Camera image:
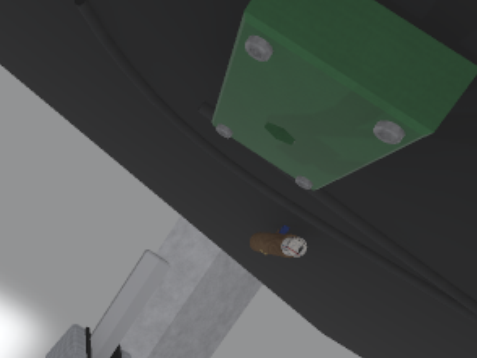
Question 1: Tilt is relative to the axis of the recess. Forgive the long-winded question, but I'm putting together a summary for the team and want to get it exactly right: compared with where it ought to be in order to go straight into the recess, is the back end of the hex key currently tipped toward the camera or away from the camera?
Away
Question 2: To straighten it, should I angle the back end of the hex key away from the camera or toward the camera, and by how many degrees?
Toward the camera, 4 degrees
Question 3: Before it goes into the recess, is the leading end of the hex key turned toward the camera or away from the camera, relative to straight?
toward
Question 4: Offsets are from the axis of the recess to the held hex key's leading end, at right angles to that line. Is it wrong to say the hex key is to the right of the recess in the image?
Yes
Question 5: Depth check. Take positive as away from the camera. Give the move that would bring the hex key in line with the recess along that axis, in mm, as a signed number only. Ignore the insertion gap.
-3.0
